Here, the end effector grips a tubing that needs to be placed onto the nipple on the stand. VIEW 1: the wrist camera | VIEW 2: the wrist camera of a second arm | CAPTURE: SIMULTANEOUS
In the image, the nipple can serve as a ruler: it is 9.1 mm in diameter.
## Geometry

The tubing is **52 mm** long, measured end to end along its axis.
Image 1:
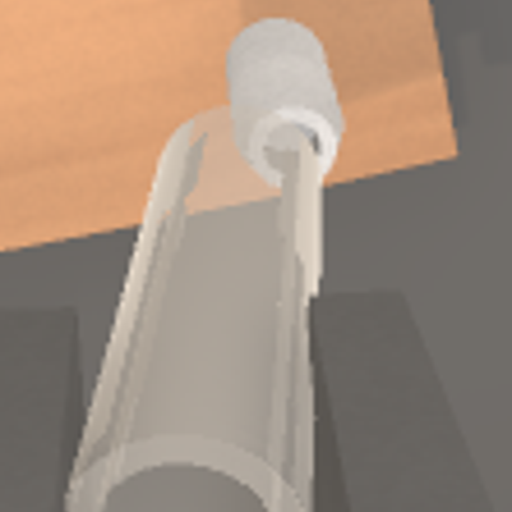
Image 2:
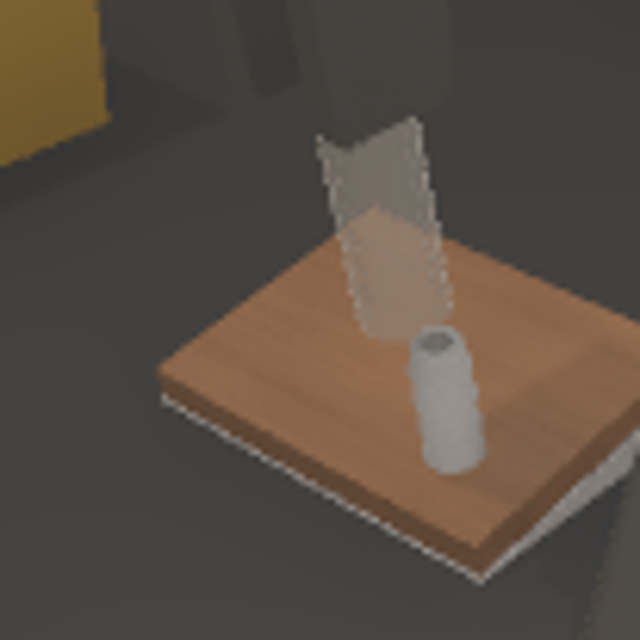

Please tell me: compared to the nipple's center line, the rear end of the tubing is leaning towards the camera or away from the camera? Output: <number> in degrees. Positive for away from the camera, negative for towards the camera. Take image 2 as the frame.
5
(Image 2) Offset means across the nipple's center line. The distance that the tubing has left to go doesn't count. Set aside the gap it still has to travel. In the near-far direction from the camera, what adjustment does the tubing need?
Move it nearer the camera.
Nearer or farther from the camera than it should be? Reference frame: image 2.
farther
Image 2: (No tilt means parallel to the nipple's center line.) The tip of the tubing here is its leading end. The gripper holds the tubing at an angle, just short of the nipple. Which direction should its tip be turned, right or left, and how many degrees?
Left, 2 degrees
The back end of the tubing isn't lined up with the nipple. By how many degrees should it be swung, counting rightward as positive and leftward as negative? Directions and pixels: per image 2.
+2°
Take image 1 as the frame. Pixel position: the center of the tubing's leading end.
(239, 180)
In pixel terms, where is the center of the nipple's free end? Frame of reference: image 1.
(292, 148)
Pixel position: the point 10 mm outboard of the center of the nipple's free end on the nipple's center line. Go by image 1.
(302, 197)
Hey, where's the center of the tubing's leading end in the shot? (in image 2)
(406, 315)
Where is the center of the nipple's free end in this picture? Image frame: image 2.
(436, 342)
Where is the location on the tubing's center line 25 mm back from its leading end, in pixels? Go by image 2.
(372, 156)
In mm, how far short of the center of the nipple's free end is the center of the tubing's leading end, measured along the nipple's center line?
3 mm
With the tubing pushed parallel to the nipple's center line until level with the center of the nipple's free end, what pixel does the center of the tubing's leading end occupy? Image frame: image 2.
(409, 332)
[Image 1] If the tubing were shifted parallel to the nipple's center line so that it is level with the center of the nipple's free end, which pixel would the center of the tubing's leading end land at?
(237, 166)
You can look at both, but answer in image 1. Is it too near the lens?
No
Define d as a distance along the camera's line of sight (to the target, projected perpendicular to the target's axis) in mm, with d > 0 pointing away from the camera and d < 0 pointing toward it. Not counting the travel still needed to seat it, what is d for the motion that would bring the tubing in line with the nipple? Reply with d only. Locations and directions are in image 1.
-1
